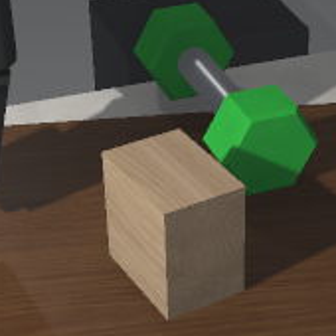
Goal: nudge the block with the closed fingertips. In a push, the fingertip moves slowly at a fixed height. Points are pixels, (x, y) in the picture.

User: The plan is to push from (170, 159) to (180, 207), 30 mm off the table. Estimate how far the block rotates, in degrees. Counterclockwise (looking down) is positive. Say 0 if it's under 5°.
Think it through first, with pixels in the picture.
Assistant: In the picture, it goes mostly down.
The center of mass is at (173, 222). Projected to the push's height, it's at (173, 230).
The push's line passes right of the center of mass.
Pushing down, right of the center of mass, turns it clockwise.
Answer: -9
